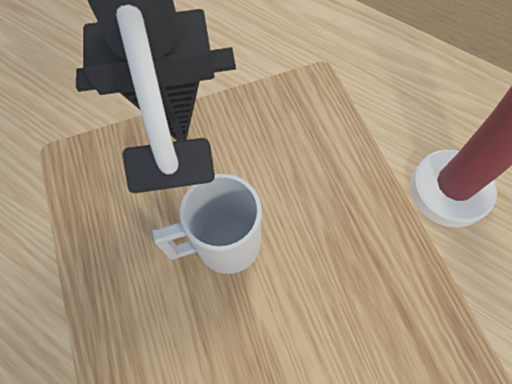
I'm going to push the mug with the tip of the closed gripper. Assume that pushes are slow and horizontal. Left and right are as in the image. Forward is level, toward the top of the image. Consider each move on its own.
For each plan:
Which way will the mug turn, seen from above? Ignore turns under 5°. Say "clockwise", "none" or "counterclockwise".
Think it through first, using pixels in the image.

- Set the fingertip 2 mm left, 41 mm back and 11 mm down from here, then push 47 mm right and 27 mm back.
Center of mass: [219, 231]
Path: [178, 179] to [224, 203]
Looking along the push, its line passes 22 mm left of the center of mass.
Pushing on the left turns it clockwise.
Answer: clockwise

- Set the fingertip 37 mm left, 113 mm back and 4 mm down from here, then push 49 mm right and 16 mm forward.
Center of mass: [219, 231]
Path: [131, 248] to [186, 231]
Looking along the push, its line passes 1 mm left of the center of mass.
That leaves almost no lever to turn it.
Answer: none
